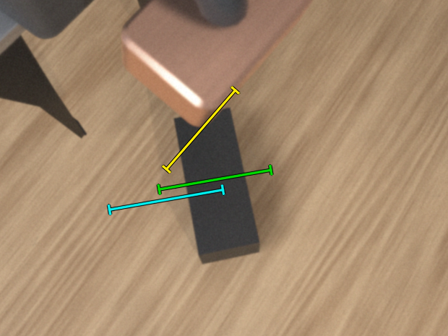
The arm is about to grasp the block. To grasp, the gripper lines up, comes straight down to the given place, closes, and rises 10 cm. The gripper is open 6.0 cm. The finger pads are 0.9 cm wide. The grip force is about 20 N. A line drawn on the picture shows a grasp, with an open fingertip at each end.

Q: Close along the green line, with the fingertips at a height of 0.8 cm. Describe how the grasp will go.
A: It's held firmly, and lifts cleanly.
